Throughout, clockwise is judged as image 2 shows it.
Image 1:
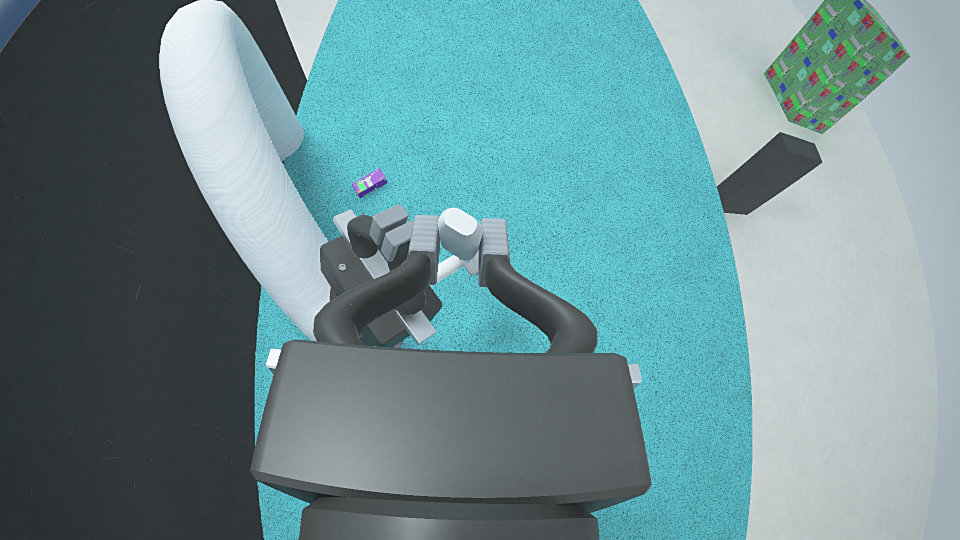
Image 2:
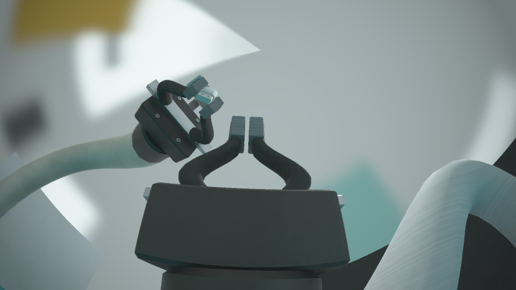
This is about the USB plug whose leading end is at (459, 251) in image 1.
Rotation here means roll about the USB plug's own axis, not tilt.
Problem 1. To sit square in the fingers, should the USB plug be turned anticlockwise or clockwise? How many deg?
Clockwise, 30°

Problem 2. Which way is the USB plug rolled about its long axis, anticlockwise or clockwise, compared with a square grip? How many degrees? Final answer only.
Anticlockwise, 30°
